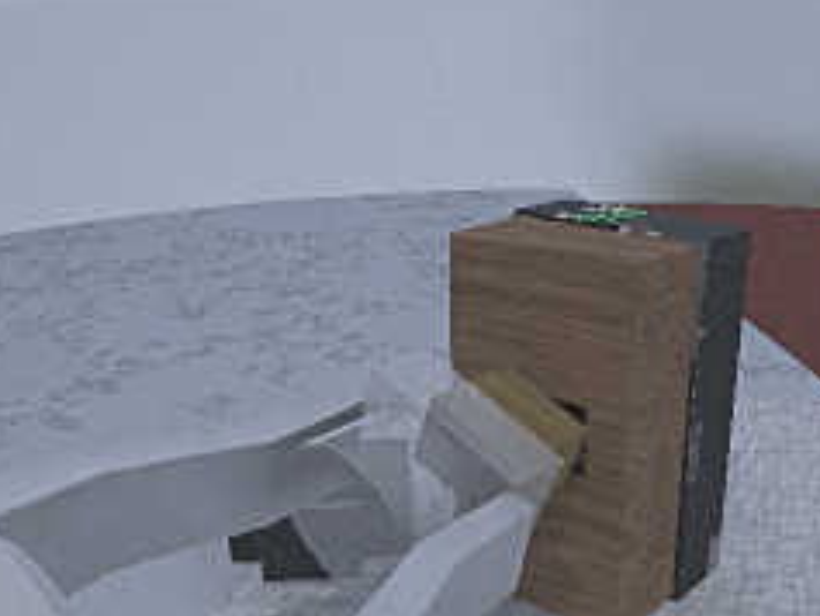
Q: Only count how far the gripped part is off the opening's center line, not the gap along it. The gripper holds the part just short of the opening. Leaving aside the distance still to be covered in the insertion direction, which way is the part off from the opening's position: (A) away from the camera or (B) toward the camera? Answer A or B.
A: B
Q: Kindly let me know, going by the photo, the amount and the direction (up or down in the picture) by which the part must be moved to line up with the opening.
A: Down, 1.4 mm
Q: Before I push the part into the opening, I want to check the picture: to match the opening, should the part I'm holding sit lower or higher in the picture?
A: lower
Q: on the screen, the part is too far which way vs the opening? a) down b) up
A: b
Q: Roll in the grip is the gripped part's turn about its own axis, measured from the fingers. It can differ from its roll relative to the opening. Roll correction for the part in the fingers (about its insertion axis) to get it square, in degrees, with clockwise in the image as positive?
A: -10°
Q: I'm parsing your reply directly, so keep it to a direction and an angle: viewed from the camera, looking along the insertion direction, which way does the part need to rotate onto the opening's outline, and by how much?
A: counterclockwise 23°
